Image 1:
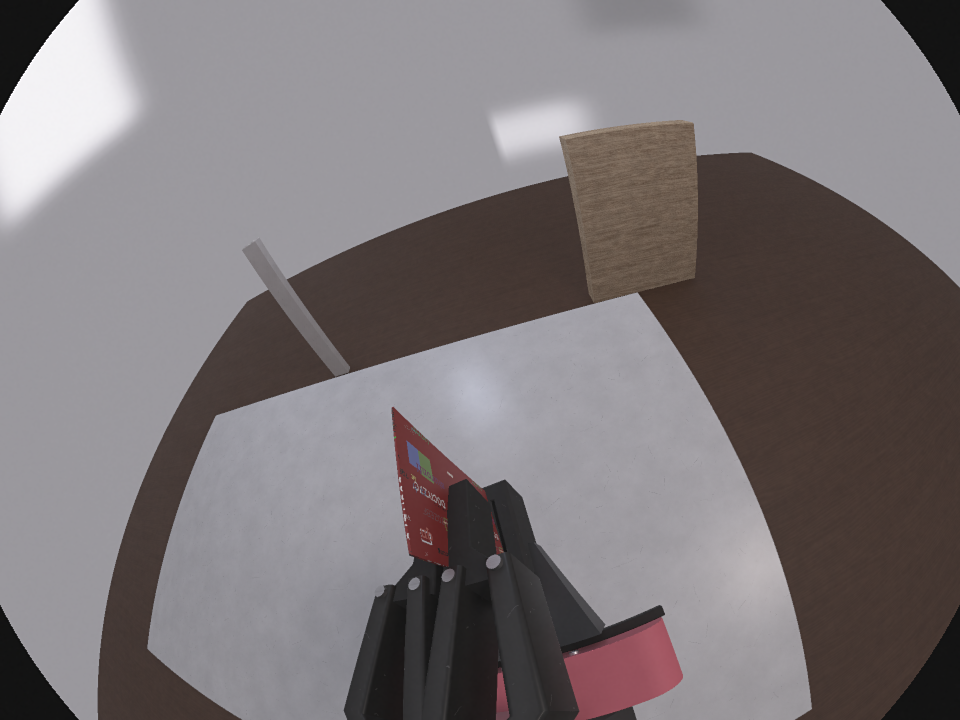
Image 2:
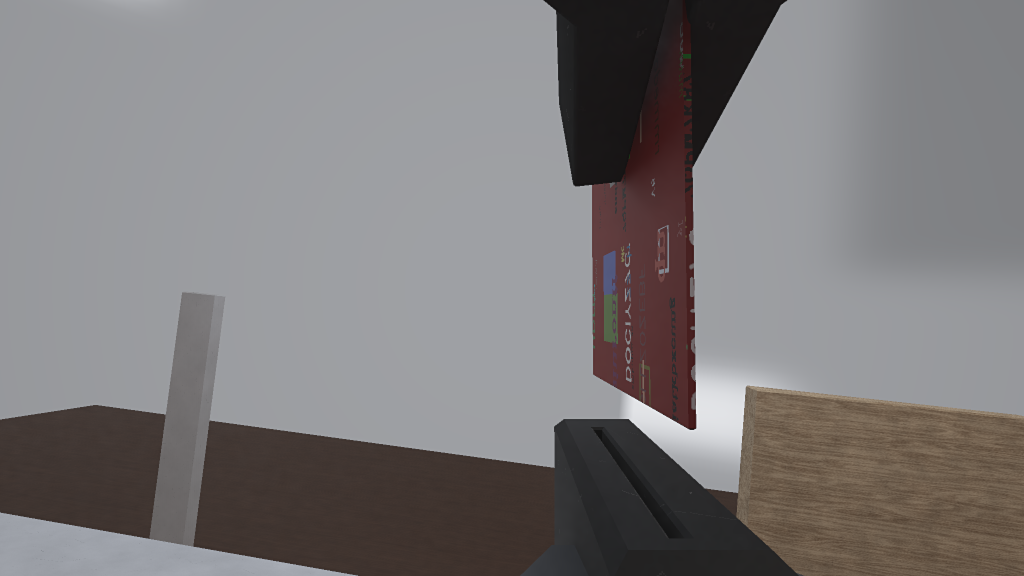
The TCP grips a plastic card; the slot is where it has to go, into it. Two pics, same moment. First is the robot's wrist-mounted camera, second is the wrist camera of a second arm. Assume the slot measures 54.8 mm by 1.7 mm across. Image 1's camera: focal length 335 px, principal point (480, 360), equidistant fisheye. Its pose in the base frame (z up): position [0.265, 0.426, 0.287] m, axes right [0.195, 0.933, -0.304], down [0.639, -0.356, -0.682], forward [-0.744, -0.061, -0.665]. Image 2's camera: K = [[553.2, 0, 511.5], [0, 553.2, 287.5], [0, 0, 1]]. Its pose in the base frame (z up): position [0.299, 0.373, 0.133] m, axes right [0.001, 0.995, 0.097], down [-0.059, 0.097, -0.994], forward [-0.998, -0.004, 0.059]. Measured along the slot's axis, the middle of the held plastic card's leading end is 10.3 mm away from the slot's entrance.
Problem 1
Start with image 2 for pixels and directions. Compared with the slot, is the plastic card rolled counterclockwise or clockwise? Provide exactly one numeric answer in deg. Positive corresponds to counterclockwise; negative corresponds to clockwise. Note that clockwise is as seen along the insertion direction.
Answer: 3

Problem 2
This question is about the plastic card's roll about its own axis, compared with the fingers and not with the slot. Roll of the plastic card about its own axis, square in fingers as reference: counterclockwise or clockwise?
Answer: counterclockwise

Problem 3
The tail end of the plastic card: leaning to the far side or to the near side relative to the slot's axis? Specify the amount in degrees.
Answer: 0°

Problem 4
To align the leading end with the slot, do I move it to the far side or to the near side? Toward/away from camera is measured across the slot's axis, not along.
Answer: near side

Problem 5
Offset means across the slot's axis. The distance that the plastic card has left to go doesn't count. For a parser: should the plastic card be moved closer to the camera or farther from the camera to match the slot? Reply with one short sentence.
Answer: It should be moved closer to the camera.
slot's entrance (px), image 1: (503, 544)
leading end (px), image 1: (497, 535)
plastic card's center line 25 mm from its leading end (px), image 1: (478, 523)
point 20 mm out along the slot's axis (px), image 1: (489, 537)
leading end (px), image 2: (628, 394)
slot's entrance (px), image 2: (625, 464)
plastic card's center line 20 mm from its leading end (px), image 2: (627, 268)
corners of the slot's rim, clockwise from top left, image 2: (594, 428), (602, 428), (685, 533), (669, 533)
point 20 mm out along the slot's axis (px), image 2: (624, 333)
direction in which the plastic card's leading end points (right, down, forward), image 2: [0.00, 1.00, -0.04]
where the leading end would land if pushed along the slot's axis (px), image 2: (629, 459)
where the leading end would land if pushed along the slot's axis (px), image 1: (504, 539)
